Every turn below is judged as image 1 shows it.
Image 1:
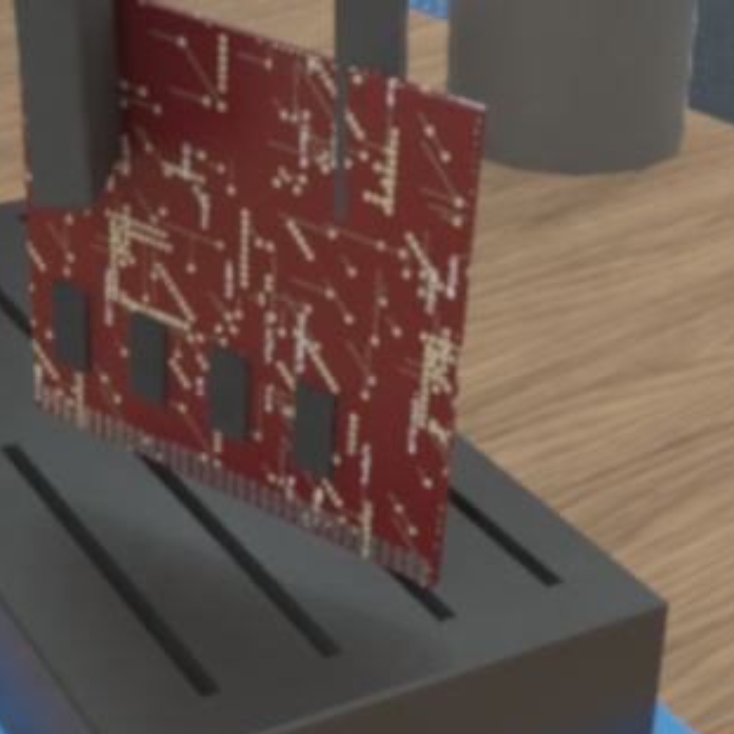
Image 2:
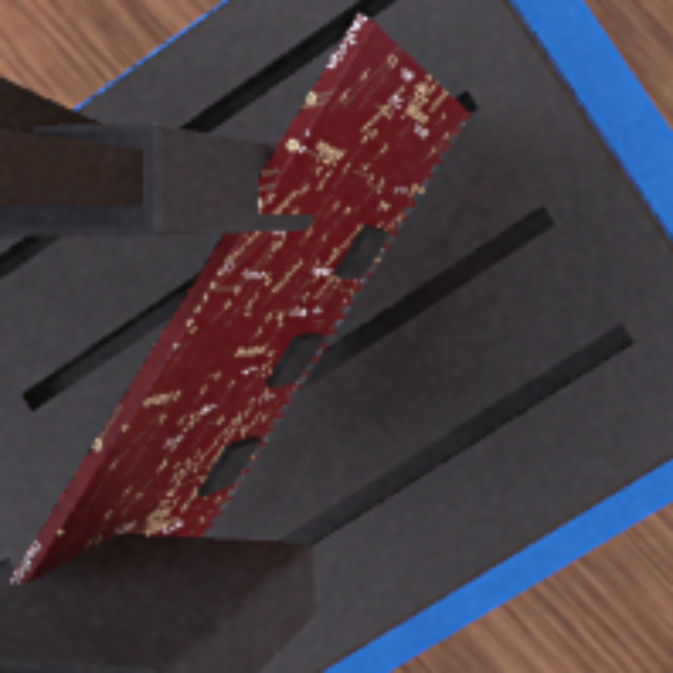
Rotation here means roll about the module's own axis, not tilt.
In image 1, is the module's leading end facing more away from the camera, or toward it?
Away

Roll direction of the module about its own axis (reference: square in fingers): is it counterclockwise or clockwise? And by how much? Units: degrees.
31.9° clockwise

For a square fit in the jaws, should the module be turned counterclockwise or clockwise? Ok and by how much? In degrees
31.9° counterclockwise
